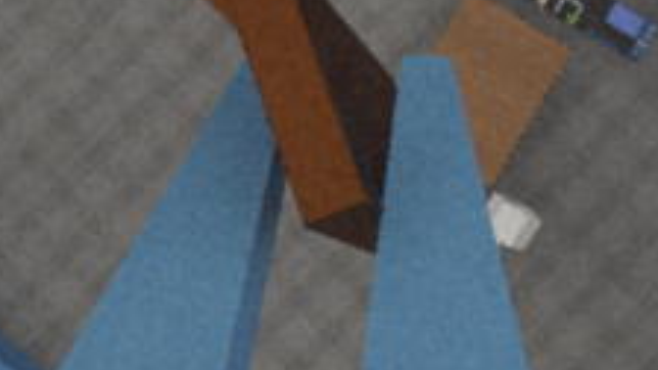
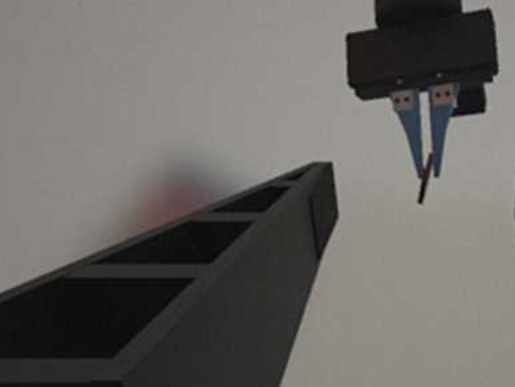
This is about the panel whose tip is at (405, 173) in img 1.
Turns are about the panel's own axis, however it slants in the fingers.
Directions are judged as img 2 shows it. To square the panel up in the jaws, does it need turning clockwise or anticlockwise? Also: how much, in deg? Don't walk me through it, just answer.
21 deg anticlockwise
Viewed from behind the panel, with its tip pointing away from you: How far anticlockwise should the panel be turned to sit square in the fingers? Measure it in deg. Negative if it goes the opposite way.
-21
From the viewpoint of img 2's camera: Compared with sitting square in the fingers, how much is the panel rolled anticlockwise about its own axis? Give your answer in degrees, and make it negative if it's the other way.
-21
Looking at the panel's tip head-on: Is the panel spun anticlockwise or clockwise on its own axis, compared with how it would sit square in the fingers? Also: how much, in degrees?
21 deg clockwise
